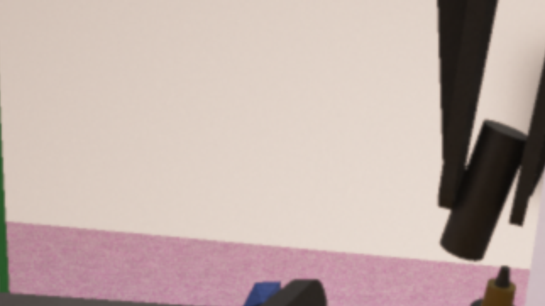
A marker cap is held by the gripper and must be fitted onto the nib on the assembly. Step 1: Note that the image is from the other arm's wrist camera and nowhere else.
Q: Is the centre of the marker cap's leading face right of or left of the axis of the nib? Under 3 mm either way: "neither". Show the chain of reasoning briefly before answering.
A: Leading end at (461, 250), nib at (505, 267)
Gap along the axis ≈ 2.6 mm
Pushed straight on, it lands at (459, 259)
Its miss has a component of 47.0 px left
Scale that way ≈ 3.68 px/mm
Offset = 47.0 / 3.68 = 12.8 mm
=> Left
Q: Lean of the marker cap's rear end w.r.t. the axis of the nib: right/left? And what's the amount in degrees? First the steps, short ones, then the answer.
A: Leading end at (461, 250)
30 mm back along its center line: (501, 145)
If it were straight, that would be at (482, 141)
The difference has a component of 19.4 px right
At about 4.02 px/mm, that's 19.4 / 4.02 = 4.8 mm
Its rear end leans asin(4.8 / 30) = 9° that way, so its leading end points left
=> 9° right
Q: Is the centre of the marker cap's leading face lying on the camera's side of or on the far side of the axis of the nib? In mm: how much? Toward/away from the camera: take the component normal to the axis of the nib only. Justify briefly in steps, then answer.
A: Leading end at (461, 250), nib at (505, 267)
Gap along the axis ≈ 2.6 mm
Pushed straight on, it lands at (459, 259)
Its miss has a component of 1.8 px towards the camera
Scale that way ≈ 1.53 px/mm
Offset = 1.8 / 1.53 = 1.2 mm
=> 1.2 mm to the camera's side
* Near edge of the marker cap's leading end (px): (459, 258)
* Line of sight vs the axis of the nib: 66°
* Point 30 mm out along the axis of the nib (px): (530, 161)
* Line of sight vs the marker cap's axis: 70°
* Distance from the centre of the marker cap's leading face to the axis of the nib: 12.8 mm
